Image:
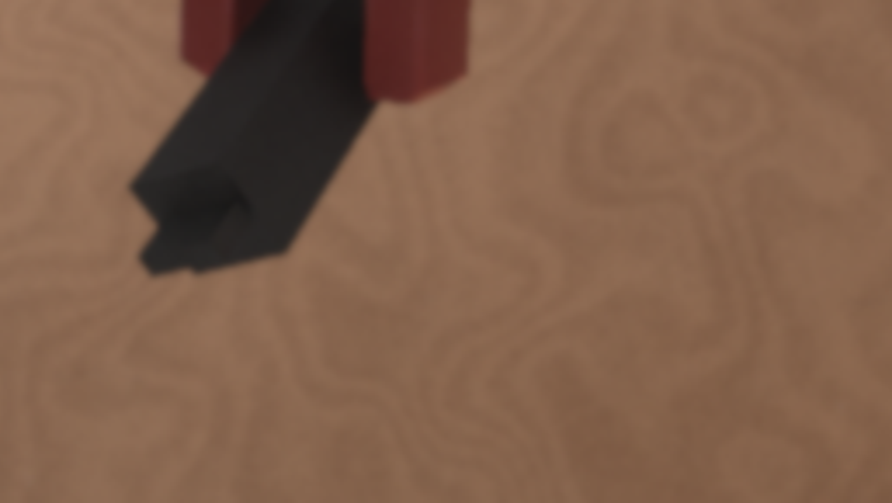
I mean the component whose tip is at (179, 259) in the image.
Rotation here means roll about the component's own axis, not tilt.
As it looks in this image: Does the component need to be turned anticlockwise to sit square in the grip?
No
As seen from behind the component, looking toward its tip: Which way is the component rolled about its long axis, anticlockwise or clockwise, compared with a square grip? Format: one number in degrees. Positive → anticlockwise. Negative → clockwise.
-22.8
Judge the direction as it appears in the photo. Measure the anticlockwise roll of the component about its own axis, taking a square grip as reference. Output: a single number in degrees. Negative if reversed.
22.8
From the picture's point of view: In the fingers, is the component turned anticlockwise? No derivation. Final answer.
Yes
